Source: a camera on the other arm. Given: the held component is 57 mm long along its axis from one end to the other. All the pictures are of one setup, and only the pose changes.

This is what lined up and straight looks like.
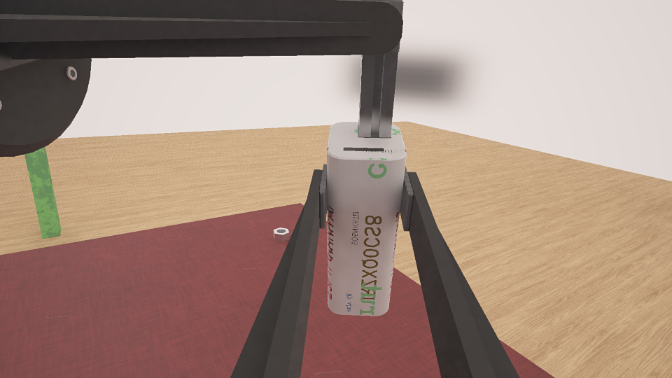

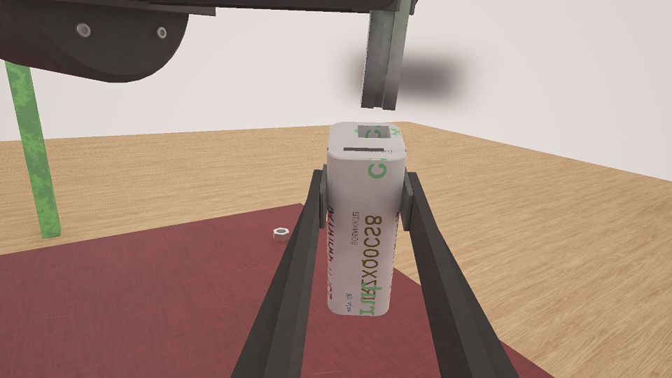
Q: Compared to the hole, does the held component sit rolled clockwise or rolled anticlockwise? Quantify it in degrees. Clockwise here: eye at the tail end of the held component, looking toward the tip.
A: 1 degree clockwise
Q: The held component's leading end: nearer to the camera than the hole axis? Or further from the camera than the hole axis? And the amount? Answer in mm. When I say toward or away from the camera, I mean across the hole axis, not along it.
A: 4.0 mm nearer
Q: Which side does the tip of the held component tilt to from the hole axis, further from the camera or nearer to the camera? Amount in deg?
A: 8 degrees nearer
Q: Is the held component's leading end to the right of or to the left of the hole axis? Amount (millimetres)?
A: 0.4 mm right
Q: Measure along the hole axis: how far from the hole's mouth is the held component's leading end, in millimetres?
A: 9.9 mm

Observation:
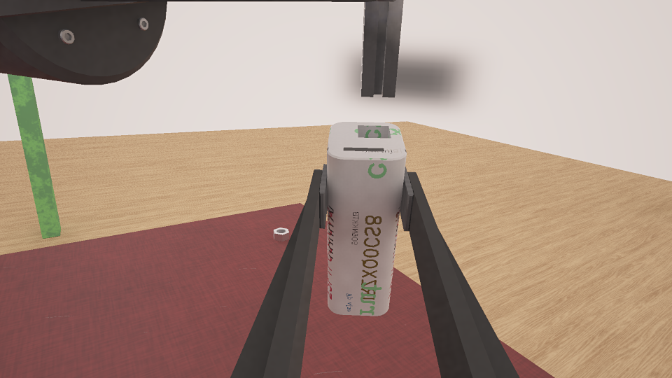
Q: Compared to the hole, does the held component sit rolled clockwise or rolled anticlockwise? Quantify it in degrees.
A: 0 degrees
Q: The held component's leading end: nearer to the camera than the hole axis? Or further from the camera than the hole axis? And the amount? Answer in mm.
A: 0.0 mm
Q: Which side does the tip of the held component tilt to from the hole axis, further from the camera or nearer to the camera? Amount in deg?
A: 0 degrees
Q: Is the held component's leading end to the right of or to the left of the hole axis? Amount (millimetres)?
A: 0.2 mm right
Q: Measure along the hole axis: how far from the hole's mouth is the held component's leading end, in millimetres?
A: 12.9 mm

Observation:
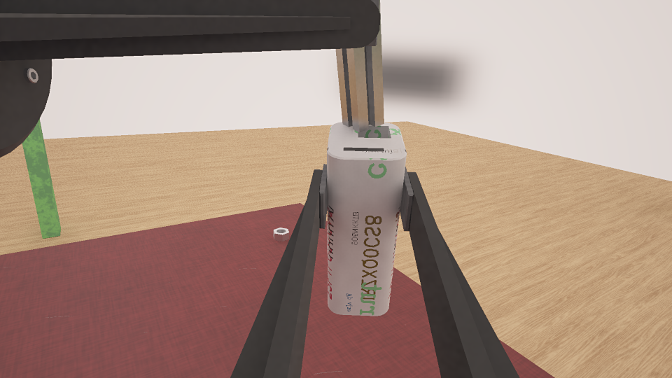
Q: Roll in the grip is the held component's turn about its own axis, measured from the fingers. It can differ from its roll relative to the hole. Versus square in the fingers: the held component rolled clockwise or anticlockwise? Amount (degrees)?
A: 28 degrees anticlockwise
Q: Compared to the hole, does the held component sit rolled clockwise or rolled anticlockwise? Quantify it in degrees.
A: 34 degrees anticlockwise
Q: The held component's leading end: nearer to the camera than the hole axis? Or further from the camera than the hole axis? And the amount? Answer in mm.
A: 4.1 mm further
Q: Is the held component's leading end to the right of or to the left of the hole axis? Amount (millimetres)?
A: 3.7 mm left
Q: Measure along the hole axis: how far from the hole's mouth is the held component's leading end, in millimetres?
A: 0.9 mm

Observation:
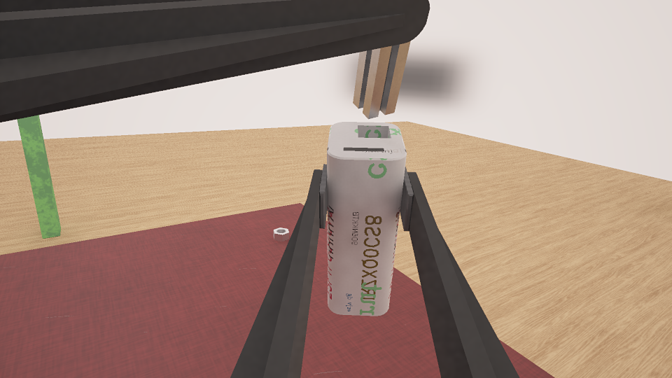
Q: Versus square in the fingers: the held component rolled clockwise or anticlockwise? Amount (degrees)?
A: 0 degrees
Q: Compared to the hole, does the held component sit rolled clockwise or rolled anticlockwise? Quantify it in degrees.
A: 31 degrees anticlockwise
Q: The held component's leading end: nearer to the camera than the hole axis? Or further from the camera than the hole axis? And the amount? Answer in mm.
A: 4.9 mm further
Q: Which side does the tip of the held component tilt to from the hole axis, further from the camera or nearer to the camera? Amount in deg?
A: 13 degrees further
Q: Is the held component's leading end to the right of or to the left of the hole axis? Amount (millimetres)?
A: 0.6 mm left
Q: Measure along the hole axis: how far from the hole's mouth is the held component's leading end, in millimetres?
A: 6.3 mm

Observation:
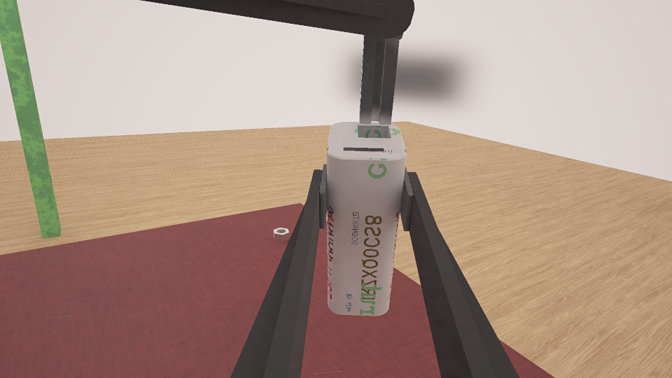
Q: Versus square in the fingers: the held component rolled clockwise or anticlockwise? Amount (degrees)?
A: 14 degrees clockwise
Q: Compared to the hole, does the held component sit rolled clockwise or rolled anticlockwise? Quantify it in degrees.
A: 1 degree clockwise
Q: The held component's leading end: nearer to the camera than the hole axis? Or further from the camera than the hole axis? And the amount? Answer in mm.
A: 2.7 mm further
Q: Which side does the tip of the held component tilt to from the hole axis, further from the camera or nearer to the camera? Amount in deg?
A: 1 degree nearer
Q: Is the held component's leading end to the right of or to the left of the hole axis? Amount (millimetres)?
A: 0.1 mm left
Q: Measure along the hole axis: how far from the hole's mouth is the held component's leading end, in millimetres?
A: 3.2 mm

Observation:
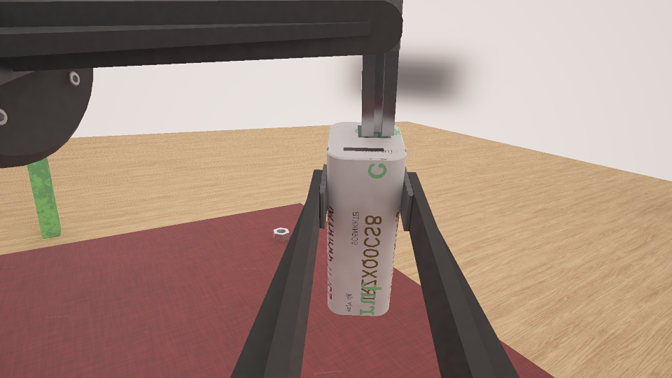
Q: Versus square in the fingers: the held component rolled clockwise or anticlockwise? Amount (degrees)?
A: 0 degrees
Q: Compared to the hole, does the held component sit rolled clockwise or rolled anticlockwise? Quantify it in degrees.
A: 1 degree clockwise
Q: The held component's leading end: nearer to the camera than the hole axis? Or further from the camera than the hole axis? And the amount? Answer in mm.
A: 1.2 mm nearer
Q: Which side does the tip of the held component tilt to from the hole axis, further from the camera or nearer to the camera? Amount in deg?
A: 3 degrees further
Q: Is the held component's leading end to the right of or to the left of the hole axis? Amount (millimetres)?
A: 1.0 mm right
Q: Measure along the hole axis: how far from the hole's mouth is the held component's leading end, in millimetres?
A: 1.4 mm

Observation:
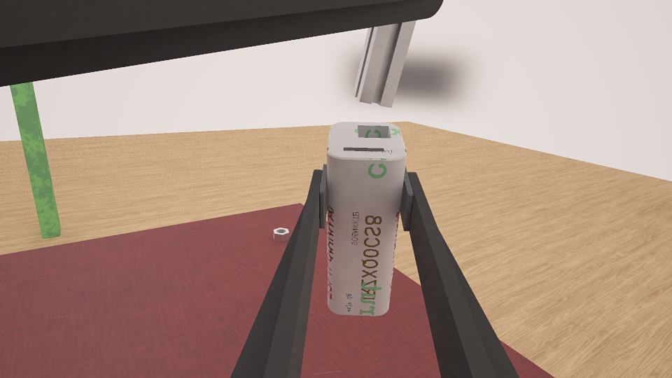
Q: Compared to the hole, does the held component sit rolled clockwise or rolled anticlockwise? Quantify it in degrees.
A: 11 degrees anticlockwise
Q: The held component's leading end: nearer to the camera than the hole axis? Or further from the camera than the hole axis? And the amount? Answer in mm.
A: 3.1 mm nearer
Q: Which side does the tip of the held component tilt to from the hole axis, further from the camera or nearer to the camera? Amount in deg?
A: 8 degrees nearer
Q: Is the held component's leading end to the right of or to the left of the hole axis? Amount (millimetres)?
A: 1.3 mm left
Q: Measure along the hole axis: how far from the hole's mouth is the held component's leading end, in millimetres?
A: 11.1 mm
